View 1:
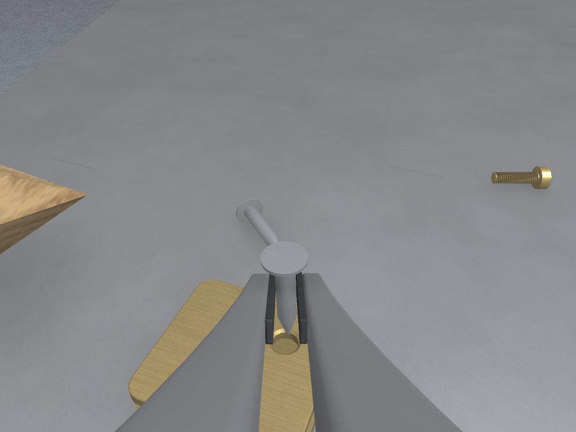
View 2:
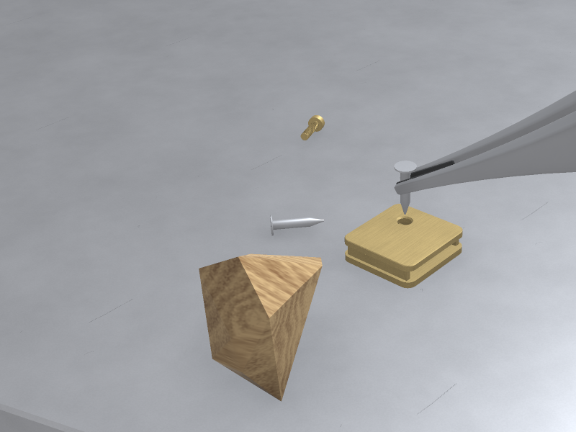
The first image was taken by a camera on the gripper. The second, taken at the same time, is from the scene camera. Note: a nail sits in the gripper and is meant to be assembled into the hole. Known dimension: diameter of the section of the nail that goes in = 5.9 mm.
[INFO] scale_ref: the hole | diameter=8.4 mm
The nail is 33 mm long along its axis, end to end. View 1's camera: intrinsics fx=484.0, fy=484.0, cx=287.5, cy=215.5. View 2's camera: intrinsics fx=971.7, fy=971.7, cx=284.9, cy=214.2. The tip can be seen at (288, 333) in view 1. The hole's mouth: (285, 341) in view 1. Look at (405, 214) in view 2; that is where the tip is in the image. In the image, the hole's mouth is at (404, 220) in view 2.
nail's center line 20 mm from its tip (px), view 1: (285, 289)
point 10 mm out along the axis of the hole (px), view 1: (284, 320)
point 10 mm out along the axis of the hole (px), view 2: (404, 205)
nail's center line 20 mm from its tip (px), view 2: (405, 185)
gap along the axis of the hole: 0.004 m
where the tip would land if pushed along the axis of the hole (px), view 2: (405, 219)
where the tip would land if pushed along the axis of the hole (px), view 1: (288, 341)
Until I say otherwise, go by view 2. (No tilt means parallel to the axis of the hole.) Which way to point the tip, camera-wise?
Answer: Toward the camera.
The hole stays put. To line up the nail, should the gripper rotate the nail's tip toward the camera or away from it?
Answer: Rotate the tip 2° toward the camera.
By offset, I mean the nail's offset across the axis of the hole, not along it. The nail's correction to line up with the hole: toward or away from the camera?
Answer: Toward
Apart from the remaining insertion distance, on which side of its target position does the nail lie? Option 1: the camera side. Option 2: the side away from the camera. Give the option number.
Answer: 2
